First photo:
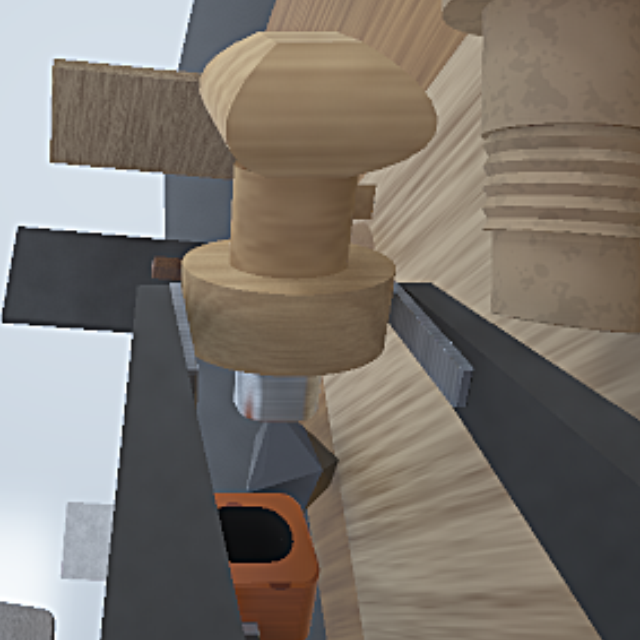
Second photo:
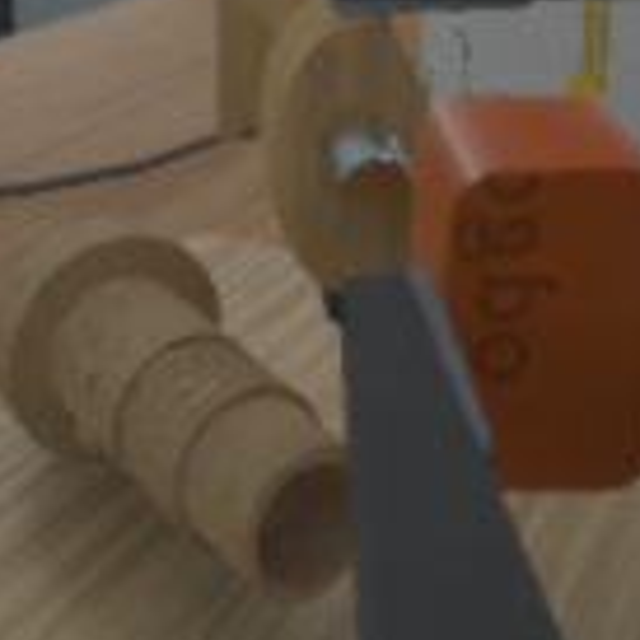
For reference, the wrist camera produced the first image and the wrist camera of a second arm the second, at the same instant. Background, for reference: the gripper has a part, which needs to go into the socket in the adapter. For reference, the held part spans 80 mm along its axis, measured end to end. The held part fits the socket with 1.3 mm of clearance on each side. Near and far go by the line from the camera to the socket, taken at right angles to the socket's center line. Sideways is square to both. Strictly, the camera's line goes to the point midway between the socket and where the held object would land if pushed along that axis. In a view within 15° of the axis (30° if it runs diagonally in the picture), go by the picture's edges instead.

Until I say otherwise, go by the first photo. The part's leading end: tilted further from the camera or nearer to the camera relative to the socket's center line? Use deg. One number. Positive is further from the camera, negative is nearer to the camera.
-3
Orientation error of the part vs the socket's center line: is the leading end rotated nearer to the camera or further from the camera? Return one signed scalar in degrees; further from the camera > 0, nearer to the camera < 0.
-3
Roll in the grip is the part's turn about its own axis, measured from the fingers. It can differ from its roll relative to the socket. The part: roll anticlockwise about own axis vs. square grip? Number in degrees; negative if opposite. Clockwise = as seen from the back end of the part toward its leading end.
0
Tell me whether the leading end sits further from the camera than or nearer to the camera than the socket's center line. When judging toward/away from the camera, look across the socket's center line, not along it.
Further
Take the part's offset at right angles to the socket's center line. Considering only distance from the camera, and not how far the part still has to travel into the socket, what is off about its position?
It is too far from the camera
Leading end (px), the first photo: [275, 404]
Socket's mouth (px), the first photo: [245, 533]
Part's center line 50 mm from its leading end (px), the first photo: [293, 193]
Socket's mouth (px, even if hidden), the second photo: [503, 269]
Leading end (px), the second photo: [376, 216]
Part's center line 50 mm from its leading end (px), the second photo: [318, 84]
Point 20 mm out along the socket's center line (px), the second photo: [466, 191]
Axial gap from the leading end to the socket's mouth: 26.5 mm
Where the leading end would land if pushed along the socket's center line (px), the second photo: [409, 323]
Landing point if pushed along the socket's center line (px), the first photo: [265, 491]
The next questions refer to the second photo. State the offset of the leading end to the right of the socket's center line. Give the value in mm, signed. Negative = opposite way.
-11.9
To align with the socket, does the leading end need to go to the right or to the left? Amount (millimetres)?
Right, 11.9 mm
